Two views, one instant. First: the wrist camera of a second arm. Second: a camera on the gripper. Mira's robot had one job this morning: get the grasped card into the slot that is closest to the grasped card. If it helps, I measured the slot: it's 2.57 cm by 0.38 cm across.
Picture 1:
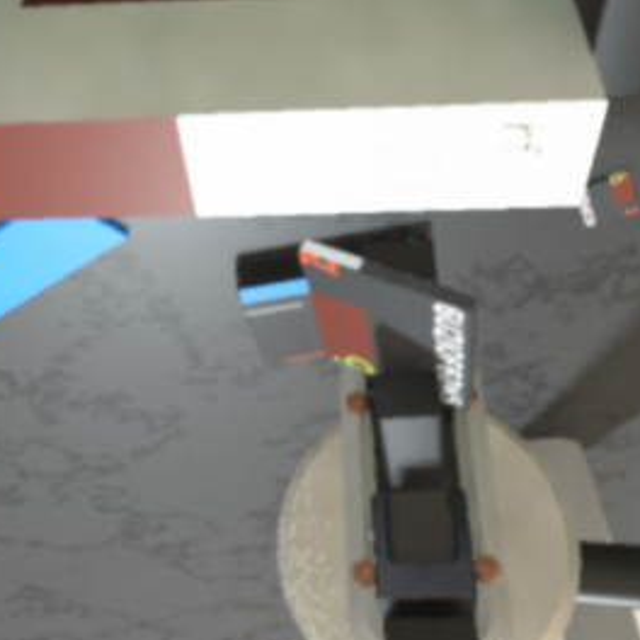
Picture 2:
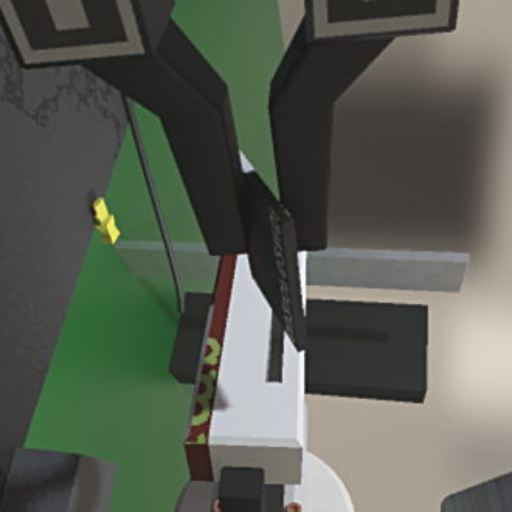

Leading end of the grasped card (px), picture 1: (384, 272)
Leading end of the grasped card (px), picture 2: (277, 310)
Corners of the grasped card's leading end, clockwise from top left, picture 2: (251, 276), (260, 273), (308, 349), (298, 353)
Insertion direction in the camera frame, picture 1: [-0.07, -0.67, -0.74]
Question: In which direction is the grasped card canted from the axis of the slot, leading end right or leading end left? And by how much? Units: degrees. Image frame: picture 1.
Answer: 5° left
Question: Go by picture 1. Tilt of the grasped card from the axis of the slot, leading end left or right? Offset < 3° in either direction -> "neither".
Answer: Left
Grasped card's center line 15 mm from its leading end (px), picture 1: (391, 327)
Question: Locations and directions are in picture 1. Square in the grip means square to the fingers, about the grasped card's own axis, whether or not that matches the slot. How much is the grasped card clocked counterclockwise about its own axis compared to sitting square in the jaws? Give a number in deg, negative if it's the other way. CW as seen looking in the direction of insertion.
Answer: 26
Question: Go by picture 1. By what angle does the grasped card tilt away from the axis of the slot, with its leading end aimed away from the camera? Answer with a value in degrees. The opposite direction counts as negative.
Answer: -6
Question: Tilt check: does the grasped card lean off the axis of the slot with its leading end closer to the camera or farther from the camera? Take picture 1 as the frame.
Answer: Closer
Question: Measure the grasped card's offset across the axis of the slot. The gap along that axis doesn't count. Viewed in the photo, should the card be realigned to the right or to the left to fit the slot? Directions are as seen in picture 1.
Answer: Left
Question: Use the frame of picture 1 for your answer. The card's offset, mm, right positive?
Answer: 9 mm
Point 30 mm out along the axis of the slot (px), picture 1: (320, 321)
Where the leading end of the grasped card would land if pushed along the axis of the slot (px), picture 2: (278, 368)
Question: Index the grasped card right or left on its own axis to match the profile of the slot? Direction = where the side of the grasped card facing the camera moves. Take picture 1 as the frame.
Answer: Right
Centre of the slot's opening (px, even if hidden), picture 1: (311, 174)
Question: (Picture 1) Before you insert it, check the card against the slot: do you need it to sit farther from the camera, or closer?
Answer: Farther
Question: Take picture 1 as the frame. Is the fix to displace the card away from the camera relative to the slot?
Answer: Yes
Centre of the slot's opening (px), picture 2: (276, 340)
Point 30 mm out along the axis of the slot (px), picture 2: (275, 238)
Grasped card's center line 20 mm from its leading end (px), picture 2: (266, 237)
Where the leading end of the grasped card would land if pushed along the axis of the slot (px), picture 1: (387, 177)
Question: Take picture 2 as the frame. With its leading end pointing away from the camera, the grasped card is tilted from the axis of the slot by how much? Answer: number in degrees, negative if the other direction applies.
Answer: 5
